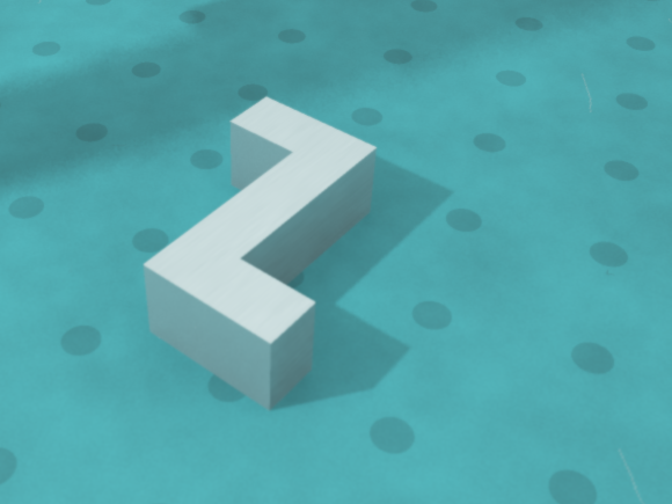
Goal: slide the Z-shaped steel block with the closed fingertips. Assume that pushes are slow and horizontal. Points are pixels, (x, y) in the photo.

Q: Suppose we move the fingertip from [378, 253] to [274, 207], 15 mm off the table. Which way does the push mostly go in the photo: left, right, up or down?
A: left

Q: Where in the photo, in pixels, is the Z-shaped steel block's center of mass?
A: [267, 235]

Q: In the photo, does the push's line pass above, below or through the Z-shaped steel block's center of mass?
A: Above it

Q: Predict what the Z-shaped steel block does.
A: It slides, and turns counterclockwise by about 30° (seen from above).
